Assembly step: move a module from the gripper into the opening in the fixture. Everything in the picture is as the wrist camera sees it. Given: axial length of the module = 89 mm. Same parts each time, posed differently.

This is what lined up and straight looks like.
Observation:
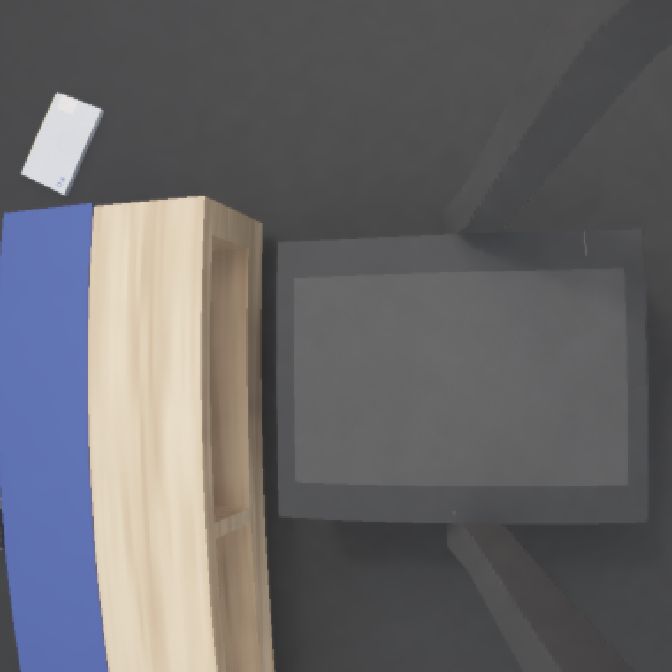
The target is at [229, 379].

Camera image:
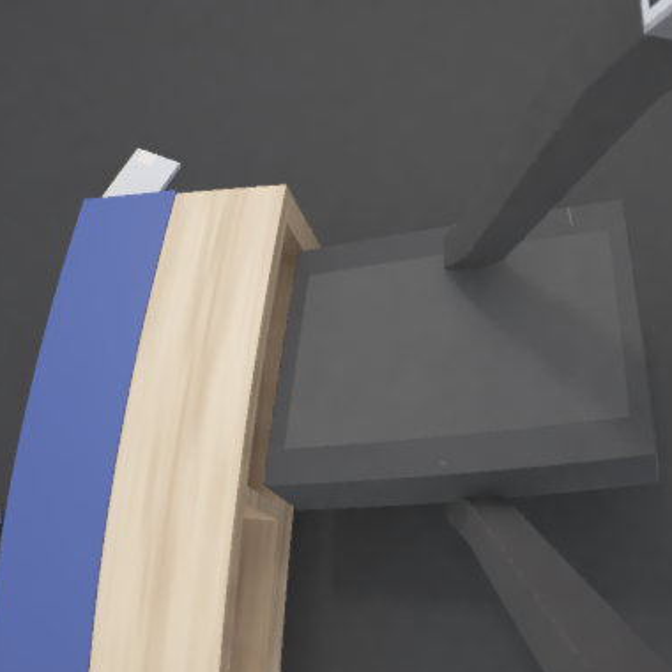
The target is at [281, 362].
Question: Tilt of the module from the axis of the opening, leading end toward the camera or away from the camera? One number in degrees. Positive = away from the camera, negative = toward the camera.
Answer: 6
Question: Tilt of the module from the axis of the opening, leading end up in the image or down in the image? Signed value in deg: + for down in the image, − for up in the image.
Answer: 6
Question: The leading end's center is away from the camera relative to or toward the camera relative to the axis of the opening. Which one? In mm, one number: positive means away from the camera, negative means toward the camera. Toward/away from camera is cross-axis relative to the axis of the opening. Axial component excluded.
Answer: -0.8
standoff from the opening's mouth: 4.2 mm

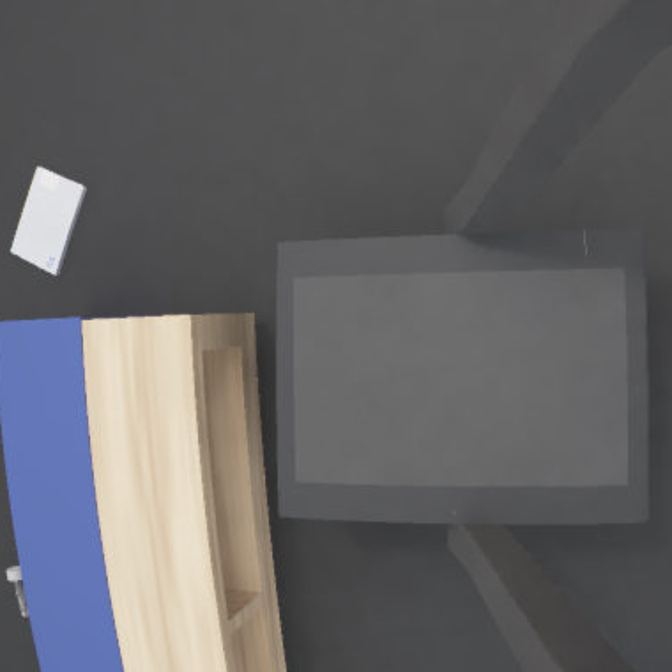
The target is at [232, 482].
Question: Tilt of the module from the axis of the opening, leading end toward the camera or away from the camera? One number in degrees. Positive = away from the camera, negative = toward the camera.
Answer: -2
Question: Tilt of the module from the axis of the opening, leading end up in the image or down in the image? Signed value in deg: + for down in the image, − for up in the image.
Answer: -1
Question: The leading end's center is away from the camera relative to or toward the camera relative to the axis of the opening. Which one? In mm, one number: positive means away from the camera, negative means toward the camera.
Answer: -5.5
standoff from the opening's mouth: 19.1 mm

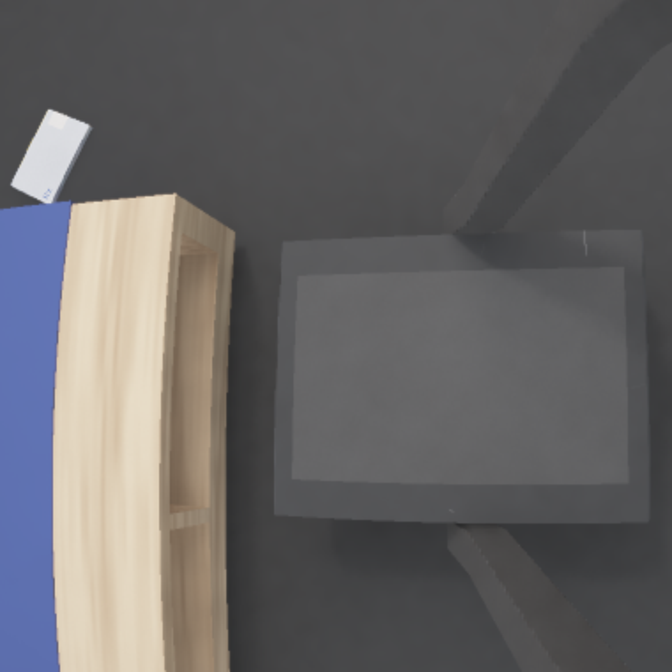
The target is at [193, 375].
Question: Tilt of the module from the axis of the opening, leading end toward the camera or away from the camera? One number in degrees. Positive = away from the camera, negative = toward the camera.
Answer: 0
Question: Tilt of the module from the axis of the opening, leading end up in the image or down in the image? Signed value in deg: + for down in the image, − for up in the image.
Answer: 0
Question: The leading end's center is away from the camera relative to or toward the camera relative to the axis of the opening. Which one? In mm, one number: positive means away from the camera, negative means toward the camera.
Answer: 0.7
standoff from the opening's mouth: 27.5 mm

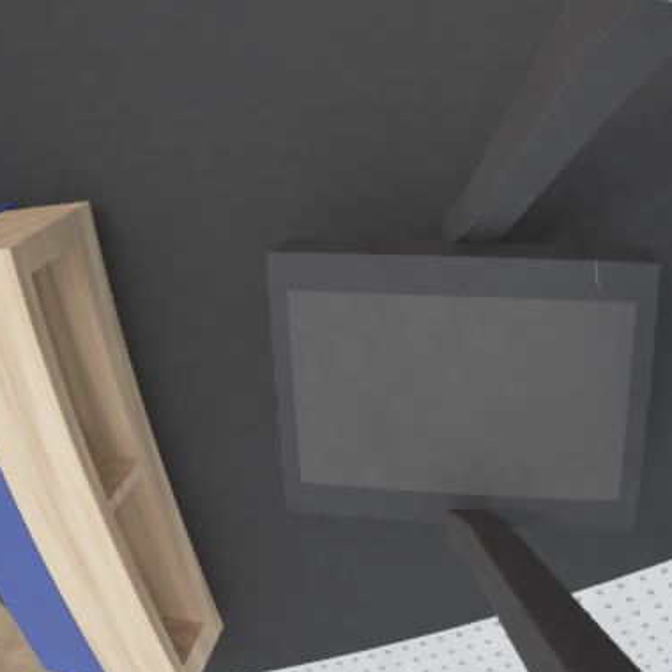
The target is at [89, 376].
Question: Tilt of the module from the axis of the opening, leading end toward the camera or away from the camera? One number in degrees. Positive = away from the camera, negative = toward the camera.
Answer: -2
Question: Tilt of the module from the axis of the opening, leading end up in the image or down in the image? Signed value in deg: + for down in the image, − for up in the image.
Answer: -3
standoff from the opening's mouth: 62.0 mm

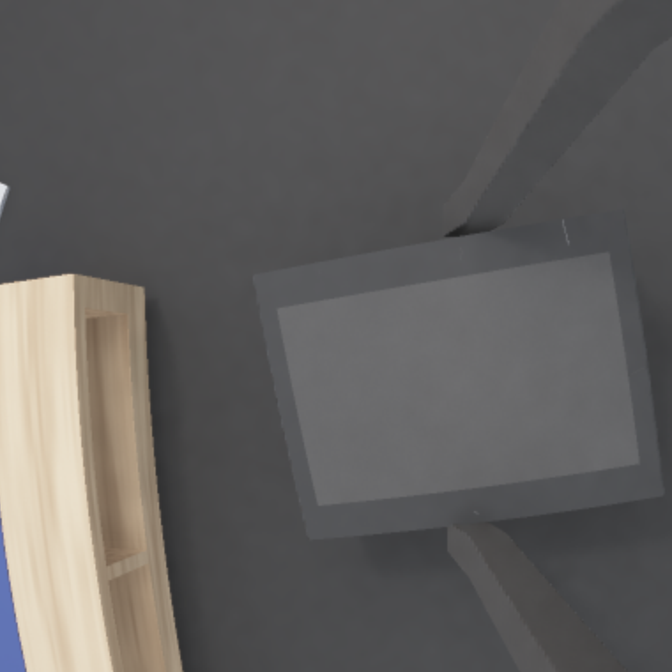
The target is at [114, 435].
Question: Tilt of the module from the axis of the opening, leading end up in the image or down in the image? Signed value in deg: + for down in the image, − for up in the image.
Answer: 4
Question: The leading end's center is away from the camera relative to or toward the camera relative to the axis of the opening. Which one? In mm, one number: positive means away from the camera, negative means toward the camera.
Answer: -4.0
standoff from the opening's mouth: 58.2 mm

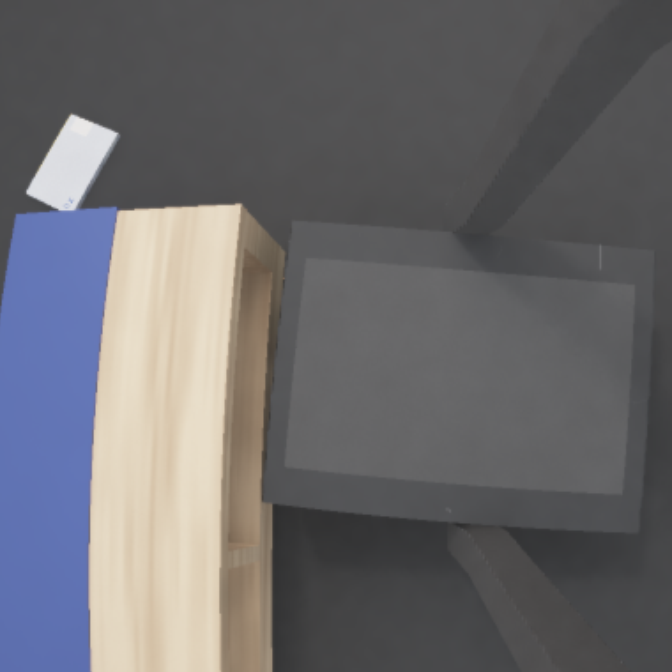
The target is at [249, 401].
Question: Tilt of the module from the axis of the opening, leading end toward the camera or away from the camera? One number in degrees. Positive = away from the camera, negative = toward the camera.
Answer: -4
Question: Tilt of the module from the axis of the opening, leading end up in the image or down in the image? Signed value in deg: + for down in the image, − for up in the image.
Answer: -5
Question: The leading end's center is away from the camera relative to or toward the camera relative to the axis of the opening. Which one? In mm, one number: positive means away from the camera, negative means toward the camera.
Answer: 2.4
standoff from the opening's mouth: 7.8 mm

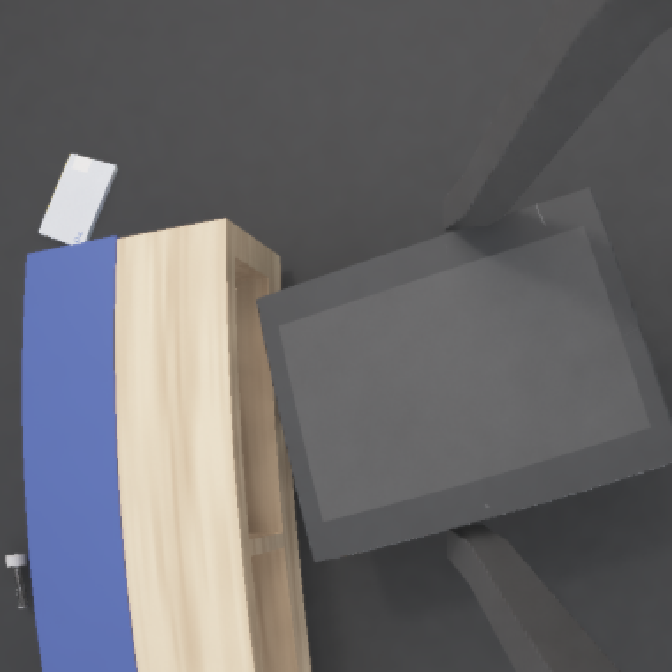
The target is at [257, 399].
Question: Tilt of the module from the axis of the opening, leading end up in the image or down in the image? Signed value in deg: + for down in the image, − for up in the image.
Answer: 11
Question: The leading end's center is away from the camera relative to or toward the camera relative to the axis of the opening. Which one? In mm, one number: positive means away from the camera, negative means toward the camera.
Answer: -3.4
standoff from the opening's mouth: 11.3 mm
